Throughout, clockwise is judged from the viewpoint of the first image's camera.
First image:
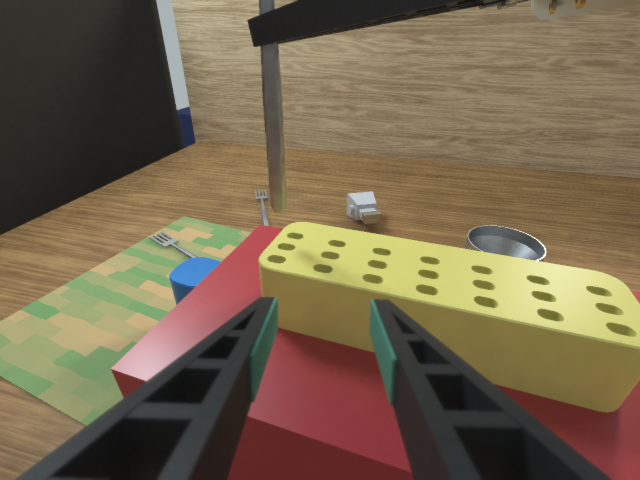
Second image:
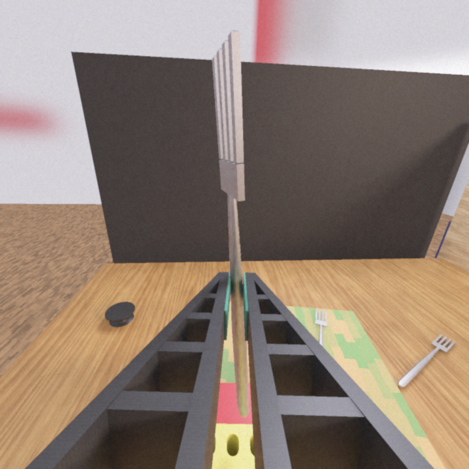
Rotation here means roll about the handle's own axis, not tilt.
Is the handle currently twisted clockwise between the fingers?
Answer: no
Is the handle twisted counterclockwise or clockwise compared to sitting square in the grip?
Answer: counterclockwise
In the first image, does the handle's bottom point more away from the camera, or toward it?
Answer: away
